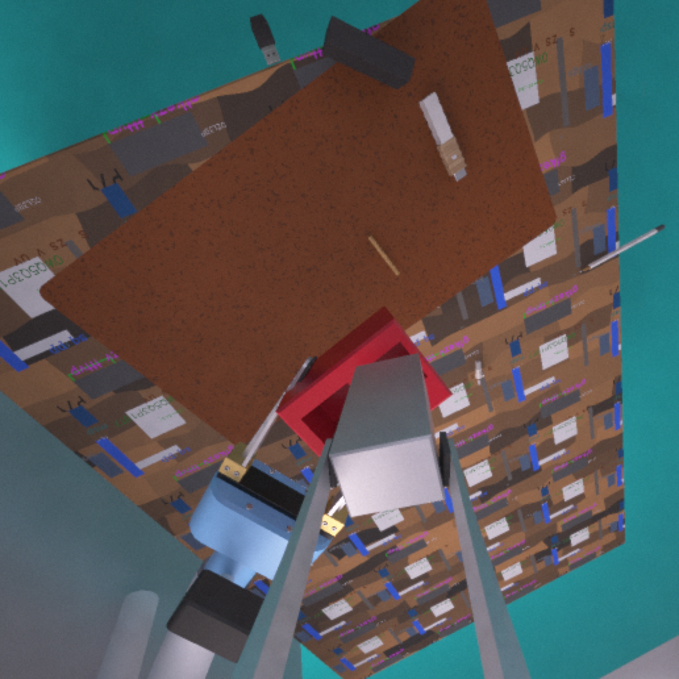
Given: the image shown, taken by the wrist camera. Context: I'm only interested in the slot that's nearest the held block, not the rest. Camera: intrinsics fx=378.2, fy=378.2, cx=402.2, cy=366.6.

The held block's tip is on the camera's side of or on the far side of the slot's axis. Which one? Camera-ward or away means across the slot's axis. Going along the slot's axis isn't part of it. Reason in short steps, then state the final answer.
Tip at (392,381), slot at (390,377)
Gap along the axis ≈ 14.2 mm
Pushed straight in, it lands at (390,374)
Its miss has a component of 3.5 px towards the camera
Scale that way ≈ 1.68 px/mm
Offset = 3.5 / 1.68 = 2.1 mm
Answer: Camera's side
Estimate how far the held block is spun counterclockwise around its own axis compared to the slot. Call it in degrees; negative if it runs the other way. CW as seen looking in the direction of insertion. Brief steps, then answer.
Across its tip, its midline runs from (363,387) to (422,375)
Matched to the slot, that would run from (369,397) to (417,364)
So it's rolled about 24° clockwise
Answer: -24
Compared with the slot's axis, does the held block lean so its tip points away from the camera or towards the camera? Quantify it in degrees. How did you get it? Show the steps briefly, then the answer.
Tip at (392,381)
50 mm back along its center line: (390,428)
If it were straight, that would be at (405,417)
The difference has a component of 6.1 px away from the camera
At about 2.27 px/mm, that's 6.1 / 2.27 = 2.7 mm
Its back end leans asin(2.7 / 50) = 3° that way, so its tip points towards the camera
Answer: Towards, 3 degrees
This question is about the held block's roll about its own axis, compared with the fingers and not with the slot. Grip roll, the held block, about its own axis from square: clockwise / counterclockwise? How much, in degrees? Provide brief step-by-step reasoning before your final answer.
Across its tip, its midline runs from (363,387) to (422,375)
Square in the fingers, that would run from (363,381) to (422,381)
So it's rolled about 12° counterclockwise
Answer: Counterclockwise, 12 degrees
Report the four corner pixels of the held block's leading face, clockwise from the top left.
(358,367), (417,354), (426,395), (369,407)
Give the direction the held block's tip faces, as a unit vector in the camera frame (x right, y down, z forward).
[-0.01, -0.35, 0.94]
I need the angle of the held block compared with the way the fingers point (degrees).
0 degrees
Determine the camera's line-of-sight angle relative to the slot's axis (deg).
17 degrees
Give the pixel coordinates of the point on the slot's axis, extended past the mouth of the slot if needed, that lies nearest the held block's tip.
(393,385)
